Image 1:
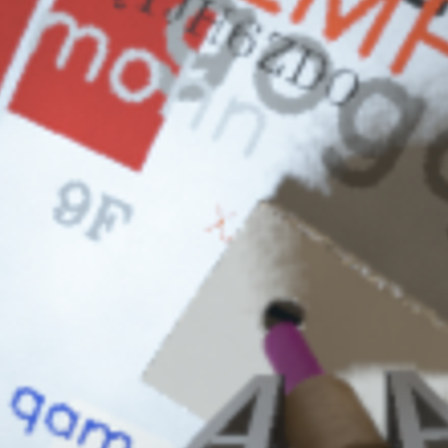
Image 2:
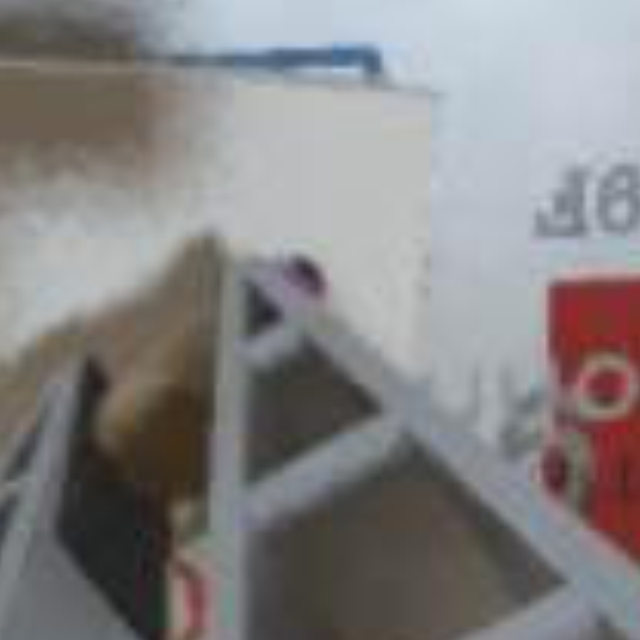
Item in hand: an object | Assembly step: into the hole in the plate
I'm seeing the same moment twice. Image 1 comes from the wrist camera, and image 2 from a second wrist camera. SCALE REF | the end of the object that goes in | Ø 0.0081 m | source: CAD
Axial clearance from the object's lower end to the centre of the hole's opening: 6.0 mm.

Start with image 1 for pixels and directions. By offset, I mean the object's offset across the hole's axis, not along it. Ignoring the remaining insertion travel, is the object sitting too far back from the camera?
Yes.

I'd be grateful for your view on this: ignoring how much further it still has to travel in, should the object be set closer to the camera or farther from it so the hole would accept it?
closer
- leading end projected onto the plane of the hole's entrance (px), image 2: [284, 276]
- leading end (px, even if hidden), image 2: [287, 292]
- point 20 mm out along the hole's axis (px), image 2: [302, 346]
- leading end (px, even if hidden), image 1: [281, 339]

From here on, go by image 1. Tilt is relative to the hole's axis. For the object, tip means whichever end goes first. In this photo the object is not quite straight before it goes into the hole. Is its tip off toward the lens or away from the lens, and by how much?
Toward the lens, 7°
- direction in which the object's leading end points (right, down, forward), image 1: [-0.32, -0.52, 0.79]
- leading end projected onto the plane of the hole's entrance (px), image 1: [283, 329]
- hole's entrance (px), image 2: [291, 287]
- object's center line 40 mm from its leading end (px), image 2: [176, 421]
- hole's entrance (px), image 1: [283, 320]
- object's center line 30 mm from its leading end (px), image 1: [326, 426]
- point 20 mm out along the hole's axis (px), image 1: [276, 355]

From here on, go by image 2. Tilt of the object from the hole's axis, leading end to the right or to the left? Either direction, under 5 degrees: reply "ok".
right

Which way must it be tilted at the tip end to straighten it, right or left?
left
